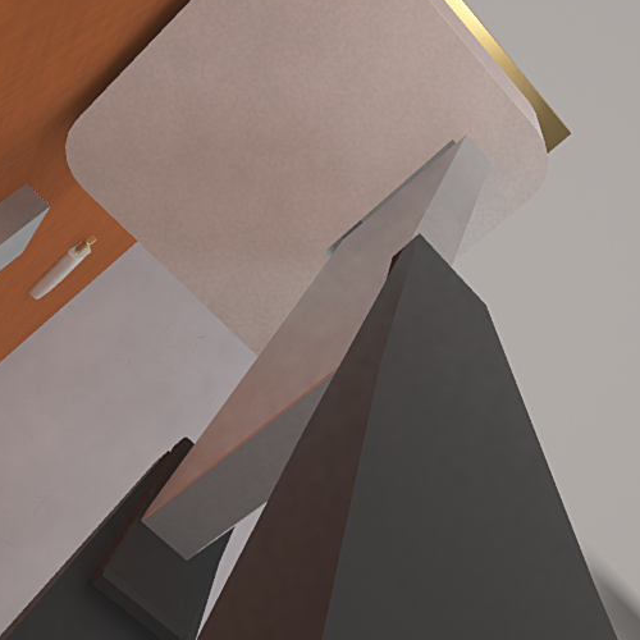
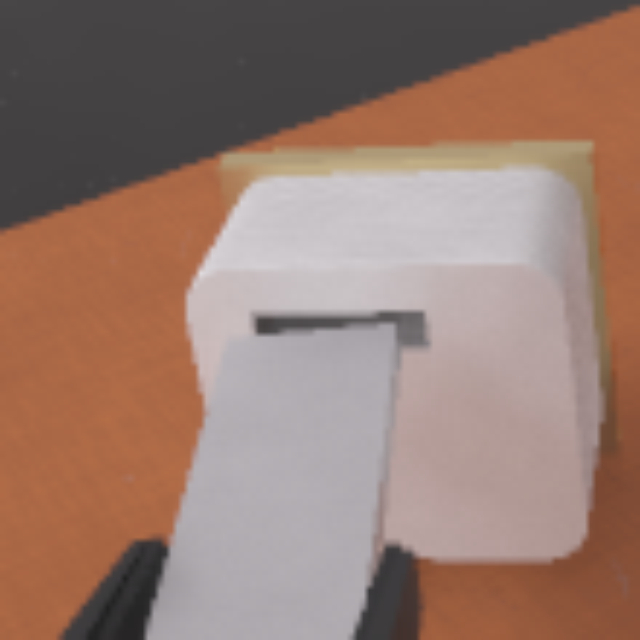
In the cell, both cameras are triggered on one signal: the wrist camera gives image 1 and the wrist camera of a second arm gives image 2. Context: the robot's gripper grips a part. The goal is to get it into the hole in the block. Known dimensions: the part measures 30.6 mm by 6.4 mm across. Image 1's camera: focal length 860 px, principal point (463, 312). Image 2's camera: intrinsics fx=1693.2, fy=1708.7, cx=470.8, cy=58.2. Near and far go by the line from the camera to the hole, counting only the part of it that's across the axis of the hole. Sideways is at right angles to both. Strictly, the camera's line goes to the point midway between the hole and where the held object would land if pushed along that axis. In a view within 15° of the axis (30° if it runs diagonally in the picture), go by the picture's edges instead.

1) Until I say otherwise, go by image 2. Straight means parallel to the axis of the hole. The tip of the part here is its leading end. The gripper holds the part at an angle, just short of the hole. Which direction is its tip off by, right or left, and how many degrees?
Left, 7 degrees
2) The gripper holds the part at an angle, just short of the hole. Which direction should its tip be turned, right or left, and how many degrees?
Right, 7 degrees
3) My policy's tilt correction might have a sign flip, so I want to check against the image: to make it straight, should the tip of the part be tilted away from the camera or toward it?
The tip should be tilted toward the camera.
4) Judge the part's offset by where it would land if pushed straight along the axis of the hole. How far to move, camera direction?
2.2 mm toward the camera.
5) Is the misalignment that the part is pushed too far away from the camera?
Yes
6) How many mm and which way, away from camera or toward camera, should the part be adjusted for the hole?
2.2 mm toward the camera.
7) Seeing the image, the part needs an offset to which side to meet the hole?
The right
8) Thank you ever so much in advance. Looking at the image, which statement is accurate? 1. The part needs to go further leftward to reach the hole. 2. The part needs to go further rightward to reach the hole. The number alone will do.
2
